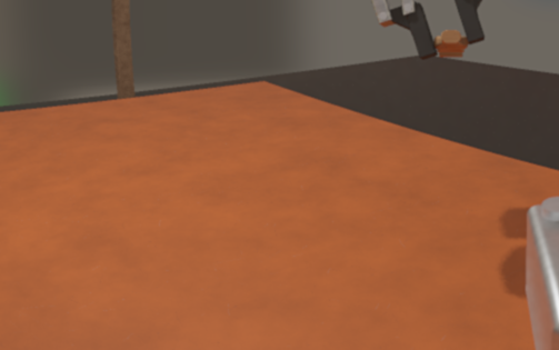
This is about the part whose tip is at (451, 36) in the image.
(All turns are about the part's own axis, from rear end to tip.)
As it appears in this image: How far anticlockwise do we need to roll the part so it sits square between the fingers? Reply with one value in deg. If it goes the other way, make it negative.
+18

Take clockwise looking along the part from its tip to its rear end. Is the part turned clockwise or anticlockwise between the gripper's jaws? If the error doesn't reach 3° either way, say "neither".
clockwise

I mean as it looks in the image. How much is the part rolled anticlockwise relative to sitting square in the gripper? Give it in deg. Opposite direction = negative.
-18

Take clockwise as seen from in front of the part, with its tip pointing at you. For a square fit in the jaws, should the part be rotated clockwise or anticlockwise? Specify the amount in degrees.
anticlockwise, 18°
